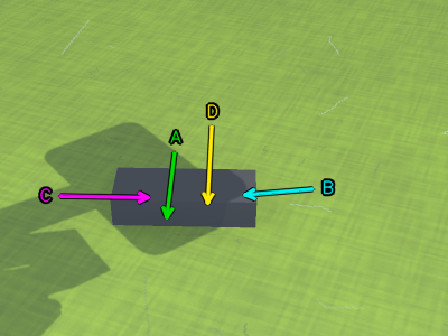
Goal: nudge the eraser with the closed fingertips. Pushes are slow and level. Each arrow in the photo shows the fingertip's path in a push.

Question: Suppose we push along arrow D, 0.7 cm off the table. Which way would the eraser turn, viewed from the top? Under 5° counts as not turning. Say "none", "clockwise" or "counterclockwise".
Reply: clockwise
